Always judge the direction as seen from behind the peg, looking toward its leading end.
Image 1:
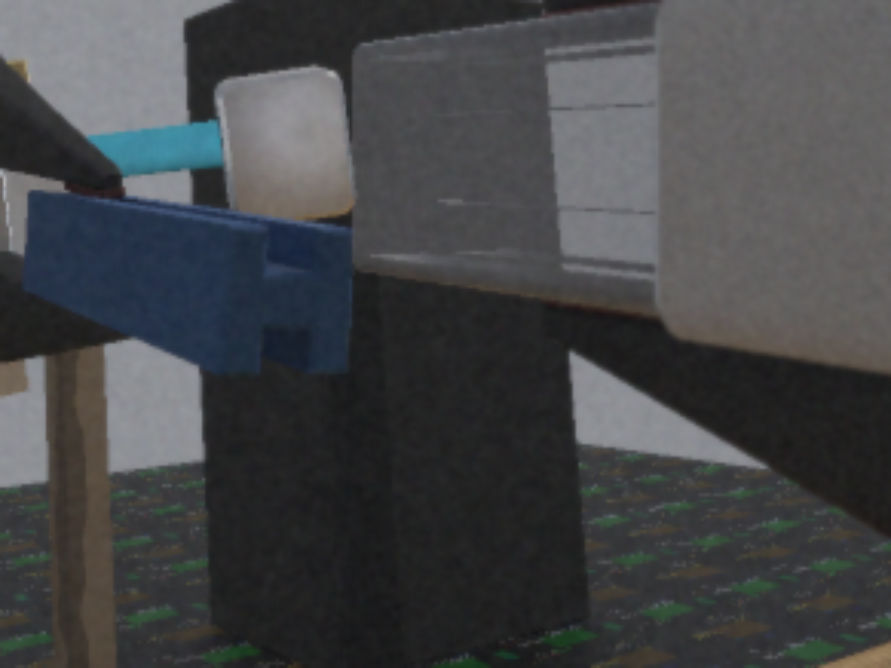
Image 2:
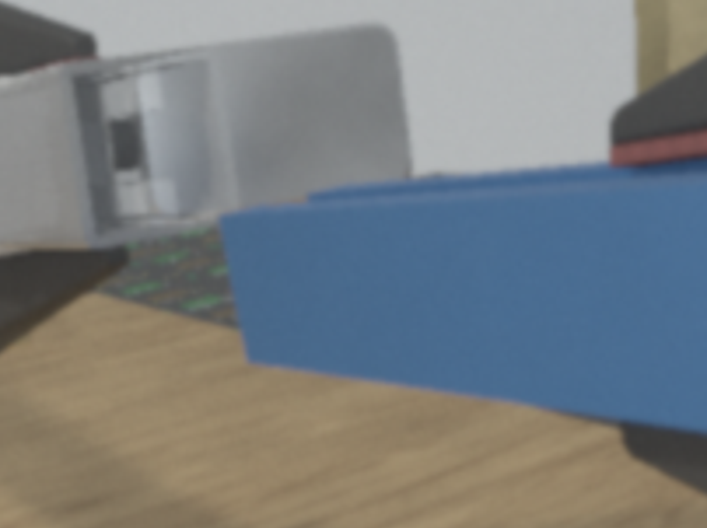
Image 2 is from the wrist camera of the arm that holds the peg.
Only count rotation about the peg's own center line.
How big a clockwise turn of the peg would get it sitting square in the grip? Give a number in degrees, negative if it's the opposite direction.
12

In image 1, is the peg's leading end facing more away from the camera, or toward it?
Toward
